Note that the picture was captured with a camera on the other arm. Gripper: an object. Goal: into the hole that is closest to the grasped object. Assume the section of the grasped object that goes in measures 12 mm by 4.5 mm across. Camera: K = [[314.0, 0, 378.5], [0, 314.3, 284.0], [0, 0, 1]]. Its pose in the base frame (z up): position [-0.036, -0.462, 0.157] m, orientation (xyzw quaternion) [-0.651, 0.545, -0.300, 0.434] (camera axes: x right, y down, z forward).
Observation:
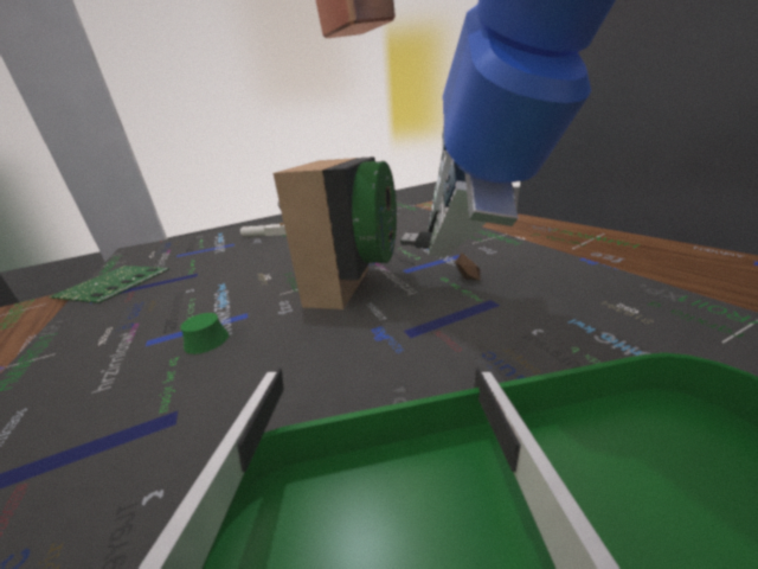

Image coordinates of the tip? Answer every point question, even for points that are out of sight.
[403, 238]
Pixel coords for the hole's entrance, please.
[390, 235]
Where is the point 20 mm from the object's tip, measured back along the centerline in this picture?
[428, 240]
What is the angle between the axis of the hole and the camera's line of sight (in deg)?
78°
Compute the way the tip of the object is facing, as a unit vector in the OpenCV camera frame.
[-0.92, -0.11, 0.39]
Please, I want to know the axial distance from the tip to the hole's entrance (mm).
9.4 mm
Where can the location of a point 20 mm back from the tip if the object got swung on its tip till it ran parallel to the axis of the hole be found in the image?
[429, 238]
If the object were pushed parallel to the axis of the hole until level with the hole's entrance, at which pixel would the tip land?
[391, 239]
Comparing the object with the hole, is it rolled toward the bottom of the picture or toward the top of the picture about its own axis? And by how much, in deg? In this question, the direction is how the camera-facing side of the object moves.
Hard to tell from this view: somewhere between 5° up and 31° down. I'd look again from closer, or from another side.
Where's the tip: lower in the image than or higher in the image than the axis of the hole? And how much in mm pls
lower, 2.5 mm
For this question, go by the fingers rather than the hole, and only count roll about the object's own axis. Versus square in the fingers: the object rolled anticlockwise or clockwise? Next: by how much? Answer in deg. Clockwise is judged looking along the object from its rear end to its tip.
Unclear from this view: probably between 45° clockwise and 9° clockwise. A closer look or another angle would help.
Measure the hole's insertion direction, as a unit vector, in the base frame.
[0.00, 1.00, 0.00]
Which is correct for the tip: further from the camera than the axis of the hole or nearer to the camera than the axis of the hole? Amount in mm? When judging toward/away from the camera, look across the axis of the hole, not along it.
Unclear from this view: somewhere between 4.0 mm nearer and 15.0 mm further. I'd look again from closer, or from another side.
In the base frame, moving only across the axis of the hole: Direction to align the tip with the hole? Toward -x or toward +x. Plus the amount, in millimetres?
Hard to tell from this view: somewhere between 6.0 mm -x and 5.0 mm +x. I'd look again from closer, or from another side.
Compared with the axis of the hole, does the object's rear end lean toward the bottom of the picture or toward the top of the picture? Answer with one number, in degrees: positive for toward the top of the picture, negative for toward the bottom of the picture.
-3
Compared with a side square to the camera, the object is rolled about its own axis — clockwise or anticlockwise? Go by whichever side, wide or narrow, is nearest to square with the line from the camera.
anticlockwise
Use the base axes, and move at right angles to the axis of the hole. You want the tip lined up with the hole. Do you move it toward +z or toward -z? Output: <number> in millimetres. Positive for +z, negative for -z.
2.7
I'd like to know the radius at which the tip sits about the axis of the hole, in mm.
2.7 mm
